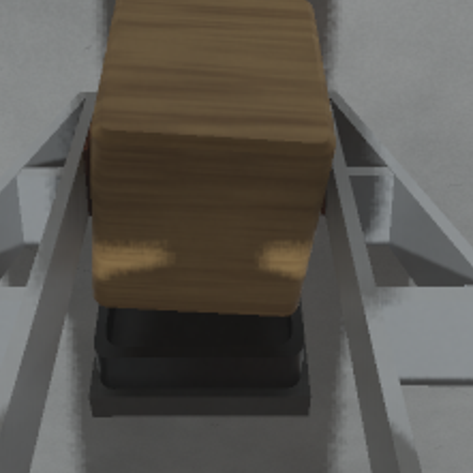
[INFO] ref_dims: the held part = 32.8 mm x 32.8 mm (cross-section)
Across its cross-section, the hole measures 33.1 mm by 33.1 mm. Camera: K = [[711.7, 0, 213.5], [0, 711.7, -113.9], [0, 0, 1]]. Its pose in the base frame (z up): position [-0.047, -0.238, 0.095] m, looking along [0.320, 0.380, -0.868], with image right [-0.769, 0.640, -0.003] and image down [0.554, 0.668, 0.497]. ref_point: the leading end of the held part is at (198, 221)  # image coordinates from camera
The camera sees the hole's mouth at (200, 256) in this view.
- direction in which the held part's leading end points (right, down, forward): [-0.08, 0.86, 0.50]
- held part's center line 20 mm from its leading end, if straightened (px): (194, 143)
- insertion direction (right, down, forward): [0.02, 0.87, 0.50]
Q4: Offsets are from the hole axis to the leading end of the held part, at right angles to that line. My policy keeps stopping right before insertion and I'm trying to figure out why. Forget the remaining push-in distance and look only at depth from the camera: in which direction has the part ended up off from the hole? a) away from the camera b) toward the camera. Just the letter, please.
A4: b
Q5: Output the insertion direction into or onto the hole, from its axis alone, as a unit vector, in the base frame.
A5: [0.63, 0.78, 0.00]
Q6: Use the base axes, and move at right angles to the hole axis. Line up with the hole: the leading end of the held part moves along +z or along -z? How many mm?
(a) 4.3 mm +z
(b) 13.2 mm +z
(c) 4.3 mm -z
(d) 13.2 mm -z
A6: c
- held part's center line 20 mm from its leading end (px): (206, 143)
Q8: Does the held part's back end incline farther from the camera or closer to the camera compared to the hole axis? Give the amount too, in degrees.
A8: 0°
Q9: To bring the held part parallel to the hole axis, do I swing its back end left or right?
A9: left
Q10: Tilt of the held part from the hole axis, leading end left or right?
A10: left
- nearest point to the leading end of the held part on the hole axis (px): (198, 199)
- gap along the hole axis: 16.8 mm
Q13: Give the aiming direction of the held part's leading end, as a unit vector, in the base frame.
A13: [0.70, 0.72, 0.00]
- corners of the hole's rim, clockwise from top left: (124, 183), (279, 182), (293, 345), (103, 346)
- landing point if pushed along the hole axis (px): (200, 277)
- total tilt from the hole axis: 5°
